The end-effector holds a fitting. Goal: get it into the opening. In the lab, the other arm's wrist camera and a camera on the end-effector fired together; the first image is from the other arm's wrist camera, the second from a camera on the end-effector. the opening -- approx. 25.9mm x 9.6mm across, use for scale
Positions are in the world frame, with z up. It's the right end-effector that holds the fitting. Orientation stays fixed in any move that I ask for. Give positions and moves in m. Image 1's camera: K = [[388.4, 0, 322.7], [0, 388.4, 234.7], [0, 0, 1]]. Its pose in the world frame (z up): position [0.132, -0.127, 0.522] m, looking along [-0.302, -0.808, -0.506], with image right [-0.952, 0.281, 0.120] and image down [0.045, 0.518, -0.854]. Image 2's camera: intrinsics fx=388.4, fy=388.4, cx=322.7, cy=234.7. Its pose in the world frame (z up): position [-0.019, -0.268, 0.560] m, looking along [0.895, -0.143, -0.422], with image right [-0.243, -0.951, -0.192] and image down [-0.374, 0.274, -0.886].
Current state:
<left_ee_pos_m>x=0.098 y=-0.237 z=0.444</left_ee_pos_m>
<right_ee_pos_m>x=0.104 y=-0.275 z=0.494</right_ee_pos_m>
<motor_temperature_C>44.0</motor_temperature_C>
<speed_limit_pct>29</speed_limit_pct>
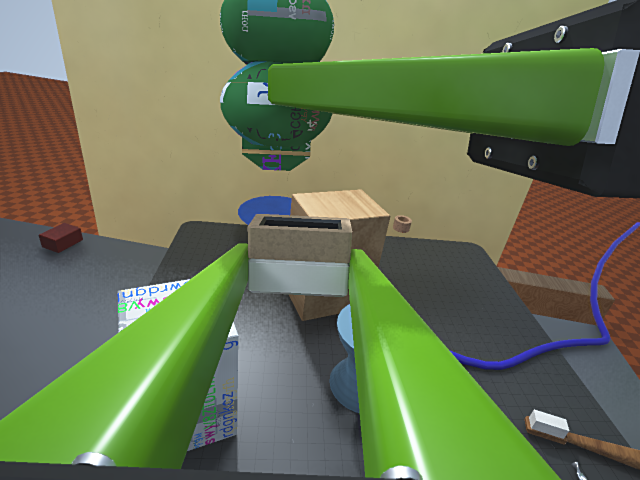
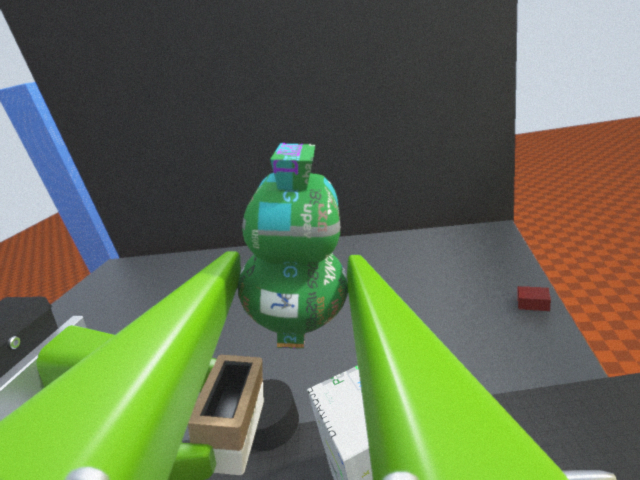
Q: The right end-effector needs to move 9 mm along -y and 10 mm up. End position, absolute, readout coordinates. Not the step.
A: x=0.104 y=-0.284 z=0.504
